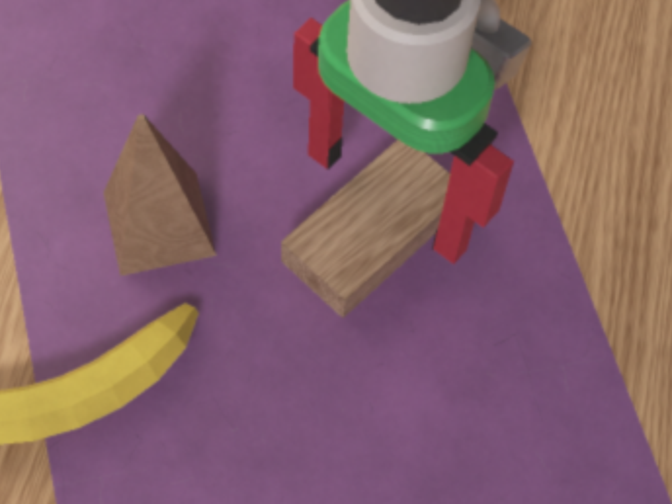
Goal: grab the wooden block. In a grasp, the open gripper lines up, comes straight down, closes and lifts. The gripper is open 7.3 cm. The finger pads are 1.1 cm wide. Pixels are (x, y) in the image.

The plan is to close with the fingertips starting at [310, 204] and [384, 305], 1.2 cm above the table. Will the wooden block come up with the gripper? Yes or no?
Yes
